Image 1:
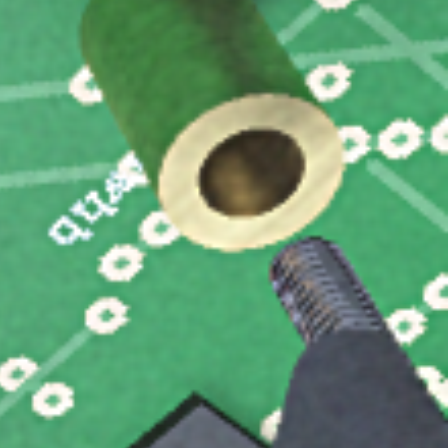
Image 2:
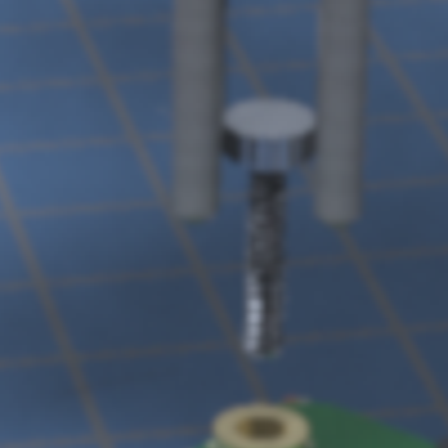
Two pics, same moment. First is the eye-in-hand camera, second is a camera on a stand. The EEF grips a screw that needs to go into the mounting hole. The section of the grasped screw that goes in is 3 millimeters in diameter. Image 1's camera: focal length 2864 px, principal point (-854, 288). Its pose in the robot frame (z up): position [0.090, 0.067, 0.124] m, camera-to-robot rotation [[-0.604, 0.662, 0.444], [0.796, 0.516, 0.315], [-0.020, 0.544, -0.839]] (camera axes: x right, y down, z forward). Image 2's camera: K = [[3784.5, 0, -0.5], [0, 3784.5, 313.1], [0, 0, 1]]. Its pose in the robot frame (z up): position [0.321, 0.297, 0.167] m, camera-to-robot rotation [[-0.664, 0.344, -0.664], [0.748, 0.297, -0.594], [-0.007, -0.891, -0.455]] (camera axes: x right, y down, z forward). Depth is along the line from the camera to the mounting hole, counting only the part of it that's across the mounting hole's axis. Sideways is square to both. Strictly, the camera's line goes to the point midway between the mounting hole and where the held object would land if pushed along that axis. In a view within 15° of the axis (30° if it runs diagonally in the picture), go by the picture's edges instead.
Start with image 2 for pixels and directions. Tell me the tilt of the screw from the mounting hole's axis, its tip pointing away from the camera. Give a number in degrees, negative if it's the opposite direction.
0
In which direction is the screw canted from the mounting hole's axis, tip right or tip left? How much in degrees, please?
0 degrees
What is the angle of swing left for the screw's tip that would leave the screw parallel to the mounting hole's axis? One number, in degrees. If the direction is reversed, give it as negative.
0
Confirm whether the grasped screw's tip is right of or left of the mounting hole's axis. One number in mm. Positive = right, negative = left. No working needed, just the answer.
0.0
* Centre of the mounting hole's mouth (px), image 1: (251, 173)
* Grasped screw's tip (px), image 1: (305, 266)
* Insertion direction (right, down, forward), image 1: [0.02, -0.54, 0.84]
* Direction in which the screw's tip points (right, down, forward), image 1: [0.02, -0.54, 0.84]
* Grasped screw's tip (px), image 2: (263, 350)
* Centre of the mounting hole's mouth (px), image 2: (261, 428)
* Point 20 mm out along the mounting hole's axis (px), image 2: (267, 200)
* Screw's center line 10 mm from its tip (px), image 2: (266, 236)
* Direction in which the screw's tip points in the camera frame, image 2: [0.01, 0.89, 0.45]
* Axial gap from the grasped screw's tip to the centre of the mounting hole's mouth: 7.0 mm
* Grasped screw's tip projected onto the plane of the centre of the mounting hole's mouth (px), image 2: (261, 428)
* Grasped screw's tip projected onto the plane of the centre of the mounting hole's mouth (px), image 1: (251, 175)
